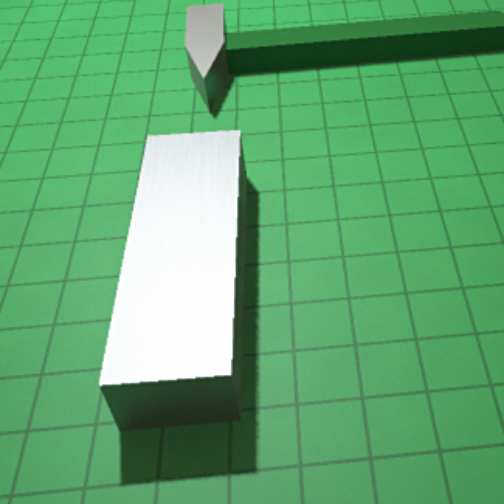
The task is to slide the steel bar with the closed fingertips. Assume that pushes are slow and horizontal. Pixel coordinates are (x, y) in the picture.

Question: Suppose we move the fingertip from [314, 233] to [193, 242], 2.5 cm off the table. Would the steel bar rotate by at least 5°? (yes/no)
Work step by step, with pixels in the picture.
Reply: In the picture, it goes mostly left.
The center of mass is at [188, 259]. Projected to the push's height, it's at [184, 243].
The push's line passes through the center of mass.
Pushing left, through the center of mass, slides it with almost no turn.
Answer: no
